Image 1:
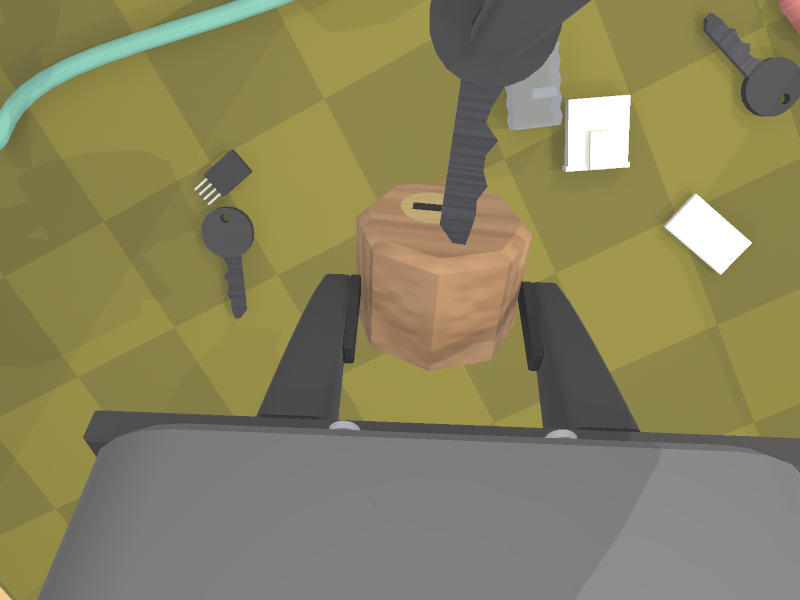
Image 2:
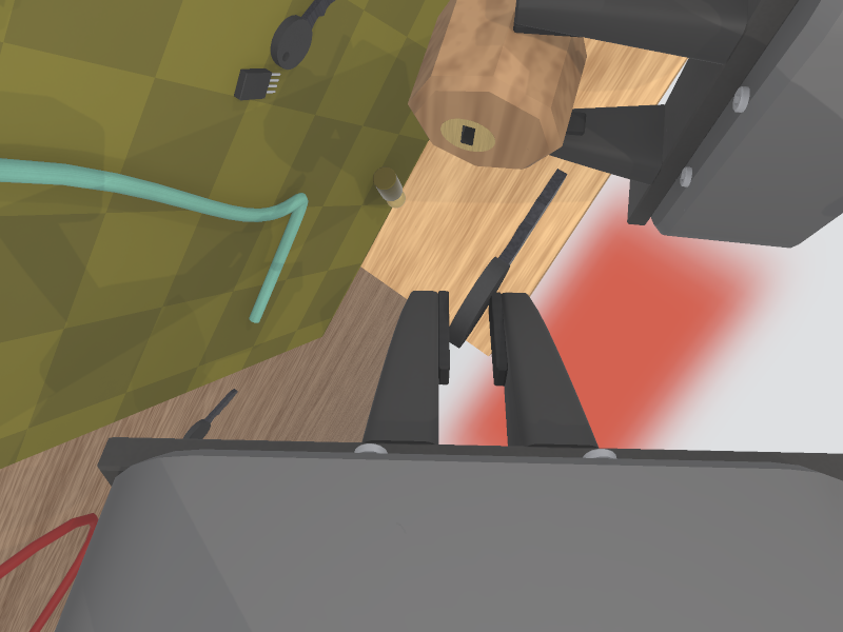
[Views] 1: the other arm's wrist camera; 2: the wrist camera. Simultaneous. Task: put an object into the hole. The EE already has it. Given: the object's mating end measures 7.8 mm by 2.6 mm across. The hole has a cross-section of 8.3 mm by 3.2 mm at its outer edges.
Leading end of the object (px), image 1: (458, 242)
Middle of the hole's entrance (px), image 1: (432, 207)
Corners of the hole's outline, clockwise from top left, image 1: (413, 202), (451, 205), (450, 212), (412, 209)
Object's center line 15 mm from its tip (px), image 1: (472, 158)
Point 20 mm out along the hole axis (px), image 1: (439, 117)
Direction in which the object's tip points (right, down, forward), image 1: [-0.12, 0.92, 0.37]
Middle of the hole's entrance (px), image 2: (467, 135)
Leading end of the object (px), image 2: (561, 173)
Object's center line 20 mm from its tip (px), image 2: (517, 241)
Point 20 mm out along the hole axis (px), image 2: (444, 209)
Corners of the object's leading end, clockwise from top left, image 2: (557, 168), (567, 174), (565, 179), (555, 173)
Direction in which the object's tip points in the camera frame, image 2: [0.54, -0.80, 0.25]
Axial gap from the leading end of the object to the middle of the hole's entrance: 0.63 cm
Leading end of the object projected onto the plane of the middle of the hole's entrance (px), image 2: (567, 149)
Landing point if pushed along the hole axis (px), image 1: (455, 270)

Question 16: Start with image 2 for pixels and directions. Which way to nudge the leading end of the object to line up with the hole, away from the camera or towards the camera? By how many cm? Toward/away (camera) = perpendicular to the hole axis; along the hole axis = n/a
0.58 cm away

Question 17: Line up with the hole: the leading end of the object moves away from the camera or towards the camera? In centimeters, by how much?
0.58 cm away

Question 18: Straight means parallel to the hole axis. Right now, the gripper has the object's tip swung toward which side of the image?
Right

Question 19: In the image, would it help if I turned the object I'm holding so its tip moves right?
No

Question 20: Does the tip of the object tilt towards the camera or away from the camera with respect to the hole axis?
Away

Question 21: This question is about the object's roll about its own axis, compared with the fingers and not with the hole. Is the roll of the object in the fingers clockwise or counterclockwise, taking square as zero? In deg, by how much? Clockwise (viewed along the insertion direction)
2° clockwise

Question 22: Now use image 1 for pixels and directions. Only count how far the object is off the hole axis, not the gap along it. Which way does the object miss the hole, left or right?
right

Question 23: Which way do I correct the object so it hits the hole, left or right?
left
